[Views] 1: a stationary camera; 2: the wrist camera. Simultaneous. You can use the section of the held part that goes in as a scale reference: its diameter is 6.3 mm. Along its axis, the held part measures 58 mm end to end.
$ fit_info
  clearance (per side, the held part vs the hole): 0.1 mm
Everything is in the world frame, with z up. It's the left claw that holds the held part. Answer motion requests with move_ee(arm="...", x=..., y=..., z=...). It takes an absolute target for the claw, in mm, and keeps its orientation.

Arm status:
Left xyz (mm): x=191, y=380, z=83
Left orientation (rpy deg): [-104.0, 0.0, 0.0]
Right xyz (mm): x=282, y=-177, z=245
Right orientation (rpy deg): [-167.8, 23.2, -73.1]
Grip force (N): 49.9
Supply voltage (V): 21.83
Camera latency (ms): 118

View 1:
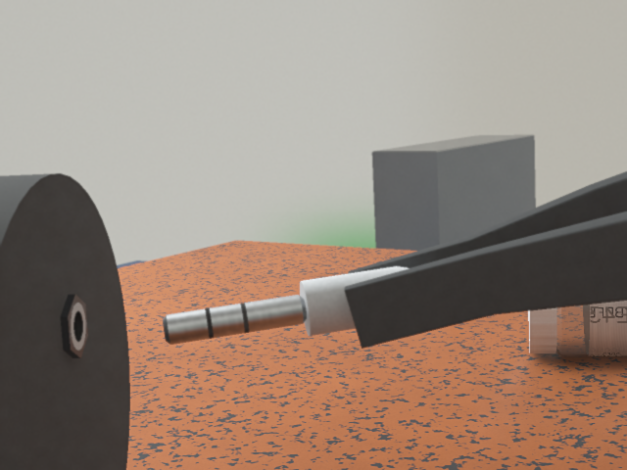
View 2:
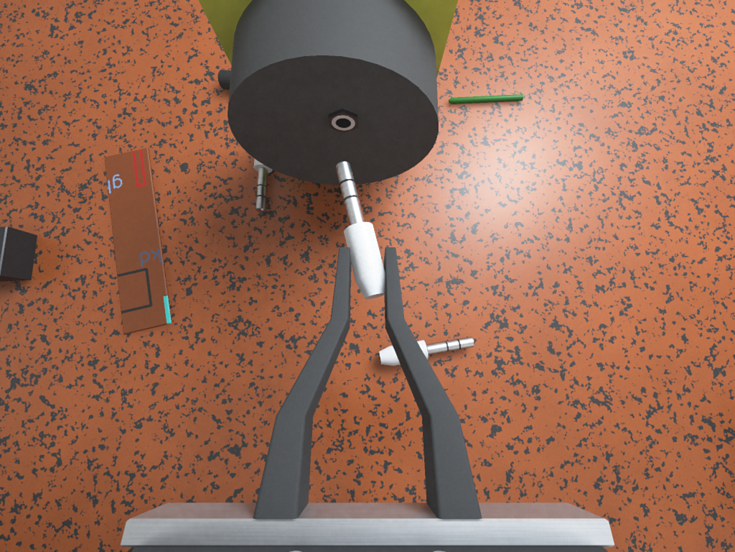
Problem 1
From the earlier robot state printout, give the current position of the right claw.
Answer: x=282, y=-177, z=245

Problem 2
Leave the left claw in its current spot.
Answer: move_ee(arm="left", x=191, y=380, z=83)
